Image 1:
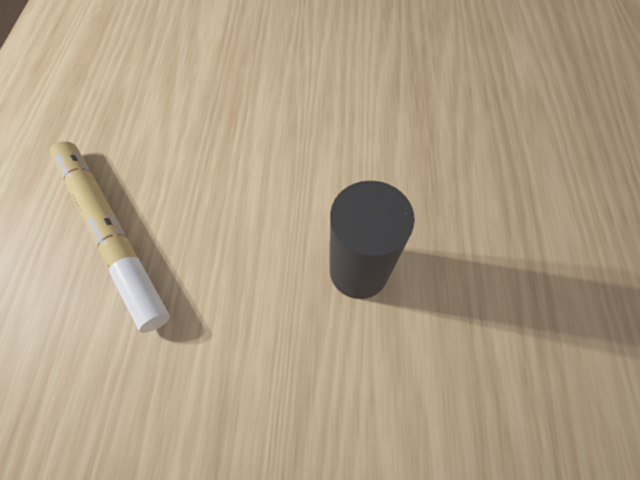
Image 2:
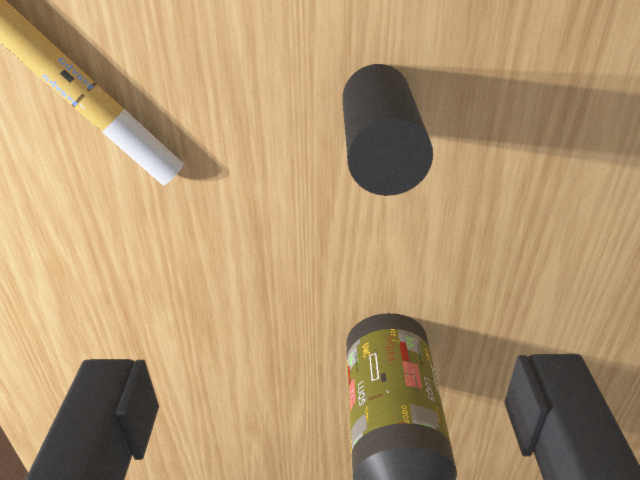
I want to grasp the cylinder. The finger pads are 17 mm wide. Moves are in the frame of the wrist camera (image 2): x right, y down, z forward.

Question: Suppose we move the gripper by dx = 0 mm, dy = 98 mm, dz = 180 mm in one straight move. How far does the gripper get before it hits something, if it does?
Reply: About 163 mm

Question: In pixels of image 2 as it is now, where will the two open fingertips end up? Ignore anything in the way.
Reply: [252, 467] and [397, 466]

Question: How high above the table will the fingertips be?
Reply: 89 mm
